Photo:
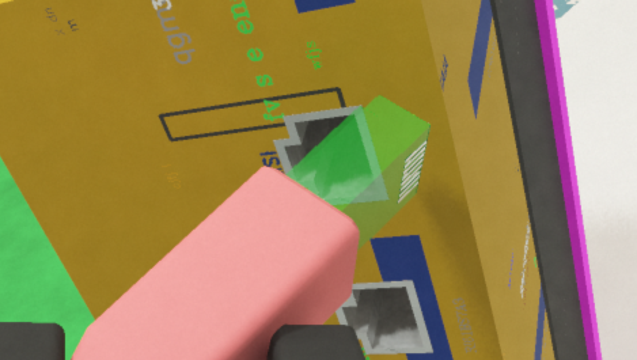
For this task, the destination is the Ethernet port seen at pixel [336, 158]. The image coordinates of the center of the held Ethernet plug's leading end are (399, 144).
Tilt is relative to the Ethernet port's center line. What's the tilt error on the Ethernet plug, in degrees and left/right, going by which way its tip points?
28° right

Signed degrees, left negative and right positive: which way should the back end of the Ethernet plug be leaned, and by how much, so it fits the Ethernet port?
+28°

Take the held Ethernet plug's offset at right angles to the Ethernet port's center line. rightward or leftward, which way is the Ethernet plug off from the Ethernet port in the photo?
rightward

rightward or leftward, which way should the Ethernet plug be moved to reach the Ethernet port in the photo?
leftward

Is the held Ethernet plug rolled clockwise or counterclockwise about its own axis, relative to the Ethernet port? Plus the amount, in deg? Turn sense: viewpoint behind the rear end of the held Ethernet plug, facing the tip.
22 degrees clockwise

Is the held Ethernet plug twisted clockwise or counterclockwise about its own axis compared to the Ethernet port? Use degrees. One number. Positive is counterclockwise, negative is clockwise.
-22

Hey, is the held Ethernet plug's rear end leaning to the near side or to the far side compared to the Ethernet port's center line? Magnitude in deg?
13 degrees to the far side

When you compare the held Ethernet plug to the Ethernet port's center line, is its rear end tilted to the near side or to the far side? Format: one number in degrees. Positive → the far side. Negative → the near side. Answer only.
+13

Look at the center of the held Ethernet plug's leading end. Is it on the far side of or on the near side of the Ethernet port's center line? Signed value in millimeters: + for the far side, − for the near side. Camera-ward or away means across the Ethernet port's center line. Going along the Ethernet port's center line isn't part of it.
-10

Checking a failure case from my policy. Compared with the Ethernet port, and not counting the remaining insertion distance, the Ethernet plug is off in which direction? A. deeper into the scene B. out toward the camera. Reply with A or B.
B
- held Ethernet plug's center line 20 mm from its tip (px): (278, 260)
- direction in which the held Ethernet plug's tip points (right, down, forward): [0.71, -0.65, 0.27]
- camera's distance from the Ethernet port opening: 13.4 cm
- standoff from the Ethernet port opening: 7 mm
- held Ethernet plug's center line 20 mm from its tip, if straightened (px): (370, 274)
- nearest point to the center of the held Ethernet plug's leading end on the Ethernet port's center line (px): (326, 195)
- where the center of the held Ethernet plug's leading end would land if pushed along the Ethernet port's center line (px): (408, 106)
